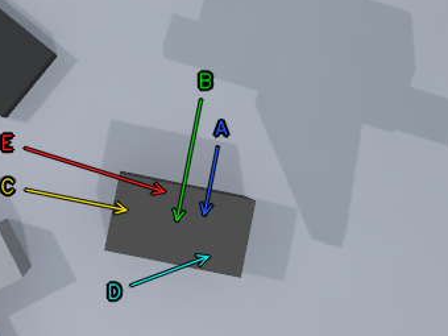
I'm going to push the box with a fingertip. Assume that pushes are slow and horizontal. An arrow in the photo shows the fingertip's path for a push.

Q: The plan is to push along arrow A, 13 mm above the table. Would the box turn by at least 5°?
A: Yes.
